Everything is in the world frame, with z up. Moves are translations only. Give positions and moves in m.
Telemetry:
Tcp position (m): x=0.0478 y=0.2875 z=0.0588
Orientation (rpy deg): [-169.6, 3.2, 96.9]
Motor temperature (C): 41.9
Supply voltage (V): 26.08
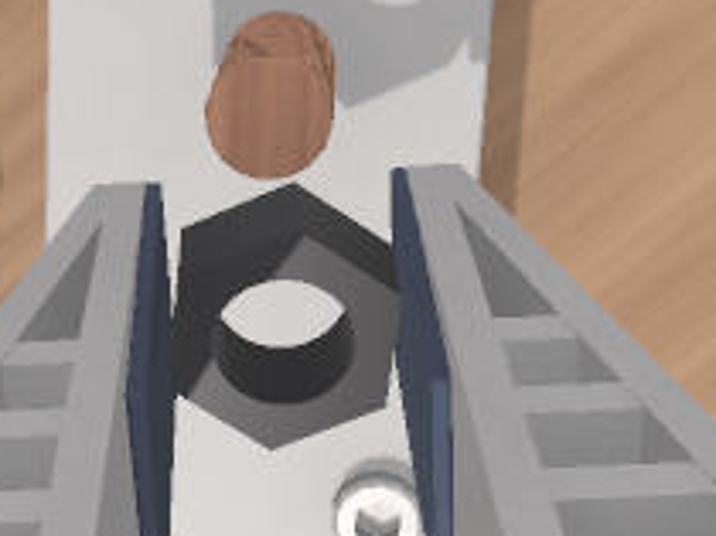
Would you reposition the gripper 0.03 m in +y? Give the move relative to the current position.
x=0.0000 y=0.0300 z=0.0000
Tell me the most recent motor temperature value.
41.9 C
